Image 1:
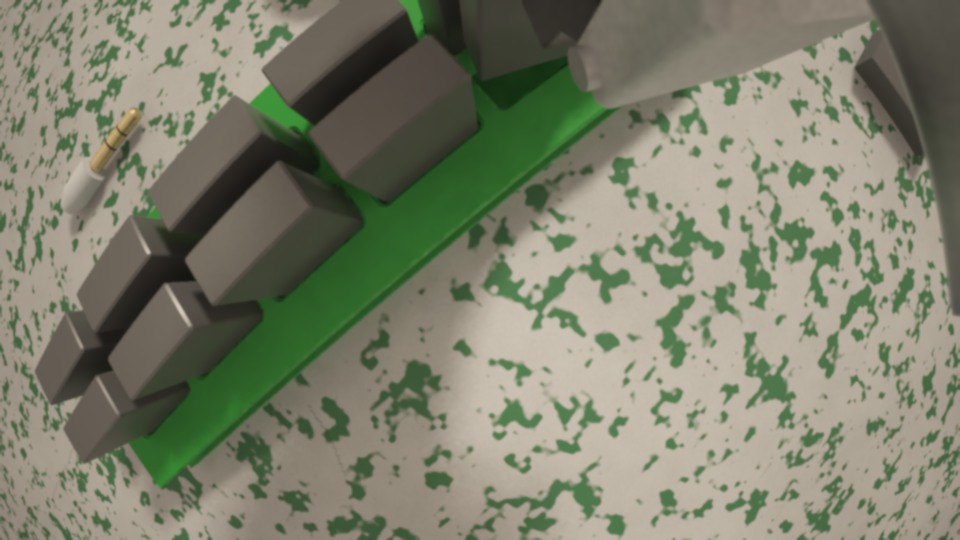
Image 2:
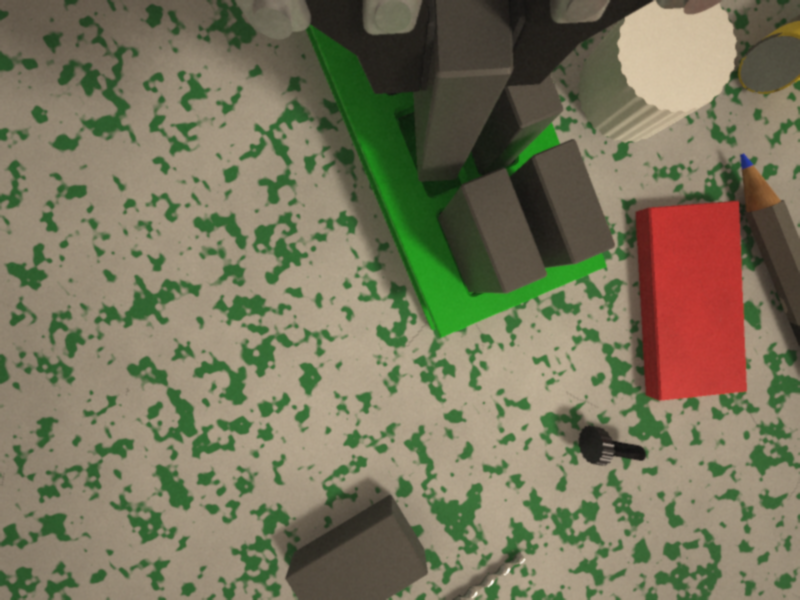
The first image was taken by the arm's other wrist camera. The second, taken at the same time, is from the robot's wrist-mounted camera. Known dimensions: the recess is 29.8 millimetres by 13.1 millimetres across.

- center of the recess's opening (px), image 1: (531, 55)
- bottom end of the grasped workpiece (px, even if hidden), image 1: (531, 41)
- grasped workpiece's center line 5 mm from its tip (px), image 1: (533, 32)
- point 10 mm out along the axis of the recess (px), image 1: (534, 35)
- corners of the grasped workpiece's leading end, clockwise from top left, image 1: (465, 39), (577, 8), (595, 46), (482, 79)
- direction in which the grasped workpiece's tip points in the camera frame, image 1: [0.00, -0.05, 1.00]
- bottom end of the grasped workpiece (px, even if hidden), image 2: (435, 133)
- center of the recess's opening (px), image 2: (431, 147)
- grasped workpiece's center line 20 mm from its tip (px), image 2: (444, 90)
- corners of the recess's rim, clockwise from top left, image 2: (395, 111), (432, 96), (466, 182), (430, 197)
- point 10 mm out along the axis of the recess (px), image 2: (436, 131)
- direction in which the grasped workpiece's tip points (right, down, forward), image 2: [0.00, -0.05, 1.00]
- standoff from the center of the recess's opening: 8 mm
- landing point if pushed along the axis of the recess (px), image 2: (431, 145)
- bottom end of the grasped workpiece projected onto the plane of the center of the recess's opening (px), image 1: (529, 56)
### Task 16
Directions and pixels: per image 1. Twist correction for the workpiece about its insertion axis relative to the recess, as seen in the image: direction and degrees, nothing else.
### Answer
counterclockwise 19.6°
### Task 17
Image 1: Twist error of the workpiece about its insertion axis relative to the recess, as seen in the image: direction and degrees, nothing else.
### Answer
clockwise 19.6°
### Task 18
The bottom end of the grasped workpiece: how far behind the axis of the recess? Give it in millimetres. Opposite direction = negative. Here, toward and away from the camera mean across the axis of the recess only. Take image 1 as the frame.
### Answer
0
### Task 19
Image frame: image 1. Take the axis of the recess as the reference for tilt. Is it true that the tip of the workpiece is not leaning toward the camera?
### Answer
Yes
